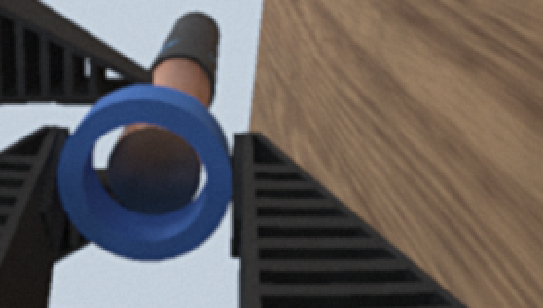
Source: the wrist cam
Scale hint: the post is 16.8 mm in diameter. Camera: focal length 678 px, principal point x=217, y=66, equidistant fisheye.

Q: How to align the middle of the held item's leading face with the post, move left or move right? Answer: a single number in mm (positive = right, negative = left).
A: 1.0
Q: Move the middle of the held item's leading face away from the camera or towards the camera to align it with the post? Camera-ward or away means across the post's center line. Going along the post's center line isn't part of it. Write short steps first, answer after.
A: Leading end at x=150, y=162, post at x=153, y=173
Gap along the axis ≈ 2.2 mm
Pushed straight on, it lands at x=152, y=158
Its miss has a component of 13.5 px towards the camera
Scale that way ≈ 5.39 px/mm
Offset = 13.5 / 5.39 = 2.5 mm
=> away
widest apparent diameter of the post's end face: 96 px
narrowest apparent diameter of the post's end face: 89 px
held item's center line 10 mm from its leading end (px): x=144, y=183
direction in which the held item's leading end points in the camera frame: [0.01, -0.19, 0.98]
